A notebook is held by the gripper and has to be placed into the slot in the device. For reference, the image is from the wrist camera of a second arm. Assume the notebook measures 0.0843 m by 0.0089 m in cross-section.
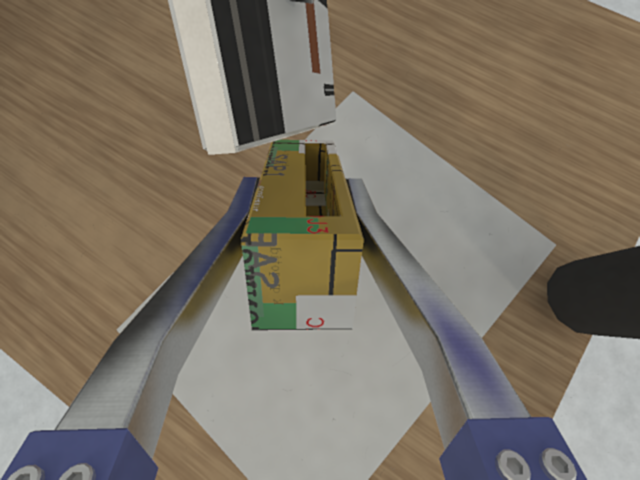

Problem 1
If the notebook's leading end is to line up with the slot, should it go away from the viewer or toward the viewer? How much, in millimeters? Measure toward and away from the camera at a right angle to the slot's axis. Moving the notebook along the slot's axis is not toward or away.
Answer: 26.7 mm away
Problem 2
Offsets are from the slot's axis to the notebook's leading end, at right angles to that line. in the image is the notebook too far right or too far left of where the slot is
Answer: too far left
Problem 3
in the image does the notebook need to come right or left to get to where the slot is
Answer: right
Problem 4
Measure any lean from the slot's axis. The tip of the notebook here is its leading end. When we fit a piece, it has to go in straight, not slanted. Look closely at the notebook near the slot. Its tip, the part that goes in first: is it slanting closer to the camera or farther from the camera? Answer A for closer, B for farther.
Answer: A
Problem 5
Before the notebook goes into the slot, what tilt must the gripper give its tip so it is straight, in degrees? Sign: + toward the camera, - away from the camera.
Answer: -10.0°
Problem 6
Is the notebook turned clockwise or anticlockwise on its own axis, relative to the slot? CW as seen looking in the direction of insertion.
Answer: clockwise
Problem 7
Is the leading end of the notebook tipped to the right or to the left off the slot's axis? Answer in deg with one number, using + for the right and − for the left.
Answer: 7.5
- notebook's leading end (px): (292, 133)
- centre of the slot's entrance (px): (318, 169)
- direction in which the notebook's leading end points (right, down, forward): [0.10, 0.92, 0.38]
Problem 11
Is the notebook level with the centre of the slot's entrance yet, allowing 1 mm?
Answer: no
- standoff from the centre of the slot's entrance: 21.8 mm
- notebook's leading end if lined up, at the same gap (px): (320, 117)
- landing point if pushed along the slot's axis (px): (293, 193)
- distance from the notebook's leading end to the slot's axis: 28.5 mm
